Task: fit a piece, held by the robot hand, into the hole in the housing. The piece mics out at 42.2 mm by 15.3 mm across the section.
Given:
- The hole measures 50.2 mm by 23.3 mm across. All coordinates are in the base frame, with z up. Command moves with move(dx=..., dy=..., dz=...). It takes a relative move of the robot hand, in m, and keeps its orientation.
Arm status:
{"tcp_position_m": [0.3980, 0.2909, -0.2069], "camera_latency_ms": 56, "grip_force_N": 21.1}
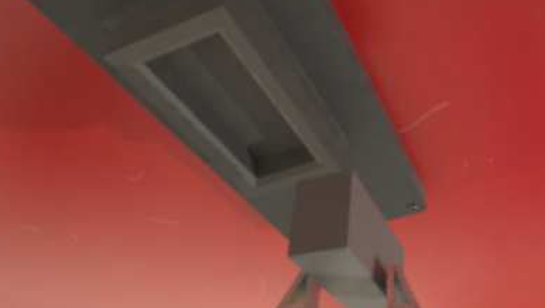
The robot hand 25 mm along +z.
move(dx=0.0000, dy=0.0000, dz=0.0250)

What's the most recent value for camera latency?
56 ms

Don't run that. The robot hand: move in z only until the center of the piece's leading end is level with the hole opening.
move(dx=0.0000, dy=0.0000, dz=-0.0282)
